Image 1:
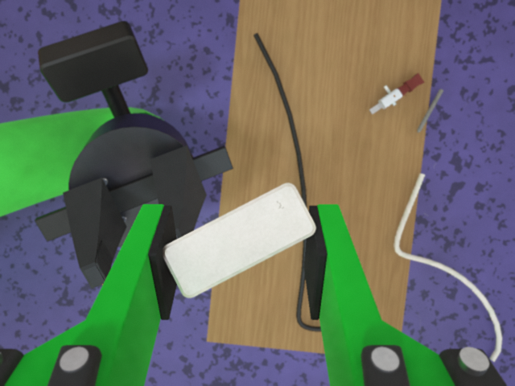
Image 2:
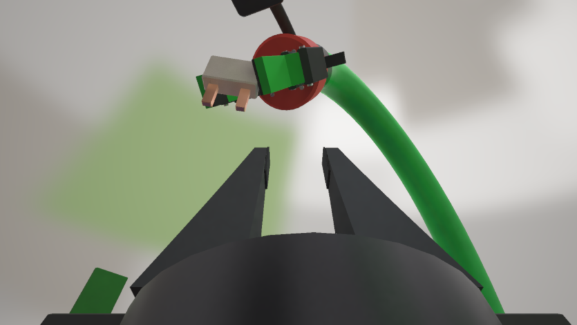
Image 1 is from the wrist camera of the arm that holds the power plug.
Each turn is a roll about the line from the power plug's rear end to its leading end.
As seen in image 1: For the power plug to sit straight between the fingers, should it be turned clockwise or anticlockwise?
Clockwise

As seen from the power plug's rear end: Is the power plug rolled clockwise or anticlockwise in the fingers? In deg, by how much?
27° anticlockwise
